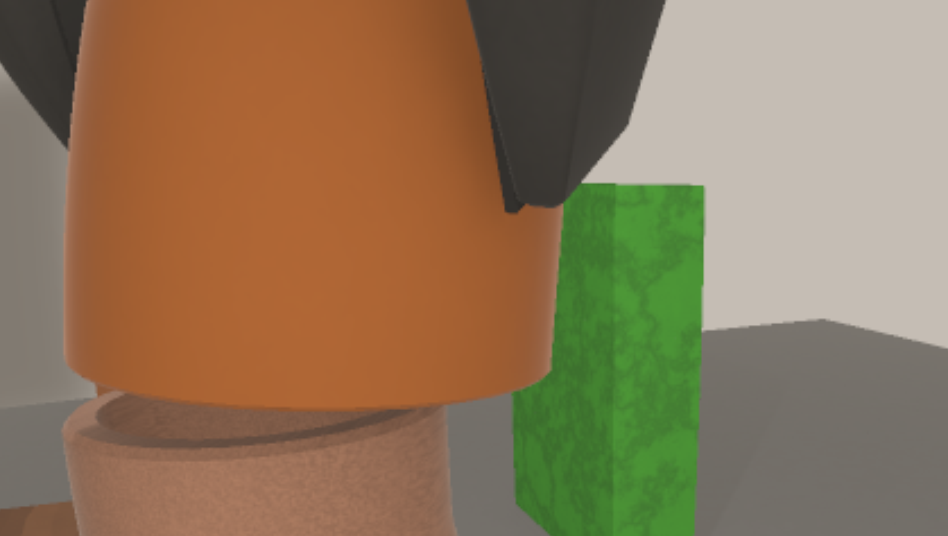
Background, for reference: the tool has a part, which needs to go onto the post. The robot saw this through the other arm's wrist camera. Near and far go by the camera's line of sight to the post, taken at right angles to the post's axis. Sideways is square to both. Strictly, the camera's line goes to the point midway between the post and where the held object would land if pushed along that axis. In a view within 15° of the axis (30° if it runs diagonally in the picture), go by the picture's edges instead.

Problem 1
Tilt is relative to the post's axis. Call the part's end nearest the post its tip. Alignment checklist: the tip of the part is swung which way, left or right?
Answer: left
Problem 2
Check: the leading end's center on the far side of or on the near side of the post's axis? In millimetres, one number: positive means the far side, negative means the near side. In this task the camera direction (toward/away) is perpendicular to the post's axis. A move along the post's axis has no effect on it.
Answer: -5.7
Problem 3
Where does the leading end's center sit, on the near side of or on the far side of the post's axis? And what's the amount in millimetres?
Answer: near side, 5.7 mm
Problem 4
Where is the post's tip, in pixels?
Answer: (252, 396)
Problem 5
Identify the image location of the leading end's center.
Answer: (307, 352)
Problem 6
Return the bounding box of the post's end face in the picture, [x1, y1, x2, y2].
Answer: [68, 363, 436, 448]
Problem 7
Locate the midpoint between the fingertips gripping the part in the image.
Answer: (319, 159)
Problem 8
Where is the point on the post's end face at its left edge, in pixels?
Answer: (74, 411)
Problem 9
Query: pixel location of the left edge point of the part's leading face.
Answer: (72, 350)
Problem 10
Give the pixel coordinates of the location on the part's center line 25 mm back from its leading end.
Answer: (331, 33)
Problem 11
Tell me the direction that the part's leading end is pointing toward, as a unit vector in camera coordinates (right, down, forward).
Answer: [-0.09, 0.98, 0.16]
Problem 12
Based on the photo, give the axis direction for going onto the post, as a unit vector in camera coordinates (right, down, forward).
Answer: [0.00, 0.98, 0.17]
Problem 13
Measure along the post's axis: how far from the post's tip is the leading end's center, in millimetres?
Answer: 4.3 mm
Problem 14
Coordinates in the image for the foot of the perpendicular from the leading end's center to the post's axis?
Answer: (248, 346)
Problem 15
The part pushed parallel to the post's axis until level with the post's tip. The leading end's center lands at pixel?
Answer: (311, 405)
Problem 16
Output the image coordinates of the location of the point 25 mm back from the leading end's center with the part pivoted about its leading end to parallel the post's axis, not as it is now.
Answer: (304, 34)
